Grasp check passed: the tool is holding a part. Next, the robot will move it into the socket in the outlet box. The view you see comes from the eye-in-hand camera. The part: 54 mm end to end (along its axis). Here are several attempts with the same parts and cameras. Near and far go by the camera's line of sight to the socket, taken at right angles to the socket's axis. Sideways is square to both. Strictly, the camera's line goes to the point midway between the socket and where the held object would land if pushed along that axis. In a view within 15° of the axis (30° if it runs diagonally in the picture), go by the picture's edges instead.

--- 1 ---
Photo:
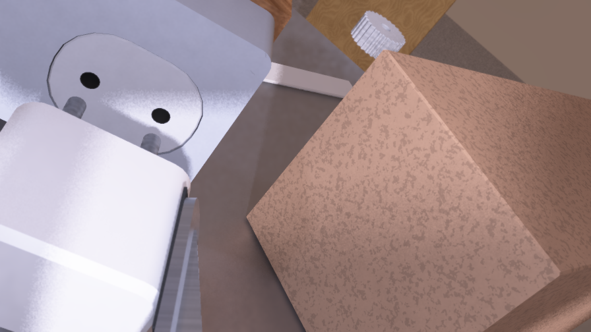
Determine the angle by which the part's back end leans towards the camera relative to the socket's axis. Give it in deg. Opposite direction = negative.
0

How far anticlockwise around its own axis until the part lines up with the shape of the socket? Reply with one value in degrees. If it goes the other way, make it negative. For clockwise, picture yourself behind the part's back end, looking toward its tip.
0

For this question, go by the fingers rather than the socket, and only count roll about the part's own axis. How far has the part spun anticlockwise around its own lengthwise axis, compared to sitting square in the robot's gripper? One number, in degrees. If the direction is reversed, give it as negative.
-30

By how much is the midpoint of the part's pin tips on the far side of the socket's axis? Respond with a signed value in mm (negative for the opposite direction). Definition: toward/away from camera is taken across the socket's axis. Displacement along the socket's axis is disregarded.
0.1
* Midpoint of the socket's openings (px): (126, 98)
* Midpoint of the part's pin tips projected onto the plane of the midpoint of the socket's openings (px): (125, 98)
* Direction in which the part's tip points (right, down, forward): [0.01, -0.62, 0.78]

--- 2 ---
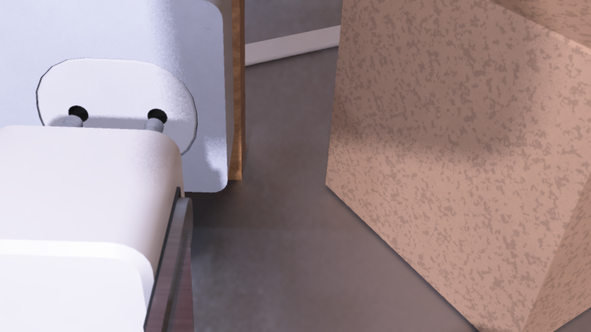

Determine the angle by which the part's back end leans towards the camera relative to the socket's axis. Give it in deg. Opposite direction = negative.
0

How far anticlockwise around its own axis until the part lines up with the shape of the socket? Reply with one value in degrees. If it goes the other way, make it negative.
0

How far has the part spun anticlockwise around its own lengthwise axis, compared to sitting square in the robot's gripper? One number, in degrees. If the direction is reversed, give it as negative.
0

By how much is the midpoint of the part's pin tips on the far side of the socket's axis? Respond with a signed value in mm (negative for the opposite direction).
0.0
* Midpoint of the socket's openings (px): (117, 115)
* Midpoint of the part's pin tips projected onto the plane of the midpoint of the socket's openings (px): (117, 115)
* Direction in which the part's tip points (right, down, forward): [0.00, -0.61, 0.79]

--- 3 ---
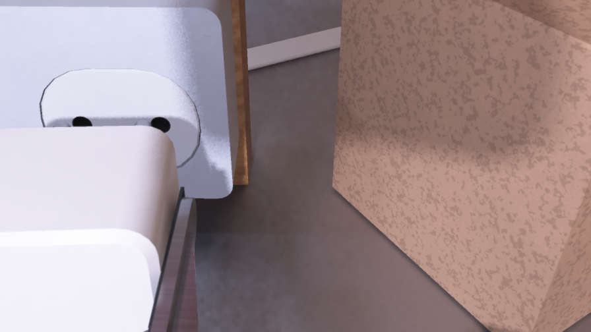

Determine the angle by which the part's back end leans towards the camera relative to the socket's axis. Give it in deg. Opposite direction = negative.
4

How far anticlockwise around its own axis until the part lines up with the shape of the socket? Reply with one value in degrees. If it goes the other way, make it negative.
1

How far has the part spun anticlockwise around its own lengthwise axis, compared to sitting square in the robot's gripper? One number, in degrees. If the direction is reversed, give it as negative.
1
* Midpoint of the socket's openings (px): (121, 124)
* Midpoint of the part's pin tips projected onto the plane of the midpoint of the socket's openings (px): (106, 121)
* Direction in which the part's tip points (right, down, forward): [-0.07, -0.57, 0.82]

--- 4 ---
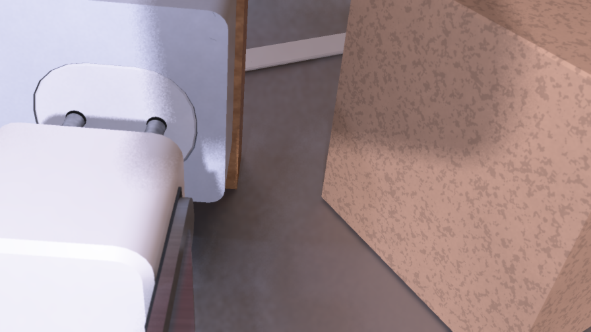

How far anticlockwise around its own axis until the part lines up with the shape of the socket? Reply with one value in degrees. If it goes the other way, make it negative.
0

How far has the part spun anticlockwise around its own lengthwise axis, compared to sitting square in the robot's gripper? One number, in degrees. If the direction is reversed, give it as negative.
-3

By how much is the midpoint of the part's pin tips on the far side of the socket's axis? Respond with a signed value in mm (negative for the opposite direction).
0.1
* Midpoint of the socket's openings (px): (116, 122)
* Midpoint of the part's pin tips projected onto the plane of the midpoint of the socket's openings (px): (116, 122)
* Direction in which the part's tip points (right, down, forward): [0.01, -0.61, 0.79]

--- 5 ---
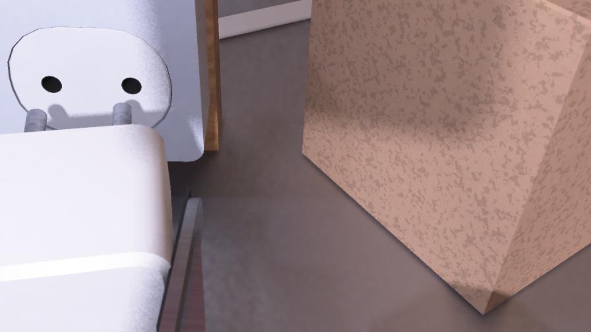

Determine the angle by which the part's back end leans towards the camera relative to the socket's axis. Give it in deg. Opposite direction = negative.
-2

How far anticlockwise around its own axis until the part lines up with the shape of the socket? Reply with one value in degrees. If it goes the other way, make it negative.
0

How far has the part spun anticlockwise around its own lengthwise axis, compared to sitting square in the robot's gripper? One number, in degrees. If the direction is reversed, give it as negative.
-1

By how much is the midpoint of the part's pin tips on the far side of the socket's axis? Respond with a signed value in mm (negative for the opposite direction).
2.0
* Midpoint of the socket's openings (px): (91, 85)
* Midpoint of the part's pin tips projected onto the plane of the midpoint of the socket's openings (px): (88, 91)
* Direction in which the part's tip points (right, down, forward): [-0.18, -0.71, 0.68]
